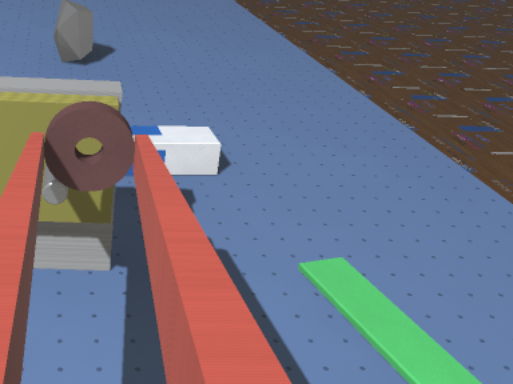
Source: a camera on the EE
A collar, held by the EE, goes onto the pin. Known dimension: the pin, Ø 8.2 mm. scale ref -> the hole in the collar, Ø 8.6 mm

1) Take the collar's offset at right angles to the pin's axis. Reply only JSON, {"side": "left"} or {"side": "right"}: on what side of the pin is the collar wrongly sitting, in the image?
{"side": "right"}

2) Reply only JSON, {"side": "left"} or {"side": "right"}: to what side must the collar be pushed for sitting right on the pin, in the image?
{"side": "left"}

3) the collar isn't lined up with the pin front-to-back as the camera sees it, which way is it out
forward, toward the camera

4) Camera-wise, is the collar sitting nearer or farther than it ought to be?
nearer

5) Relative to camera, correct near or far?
Far
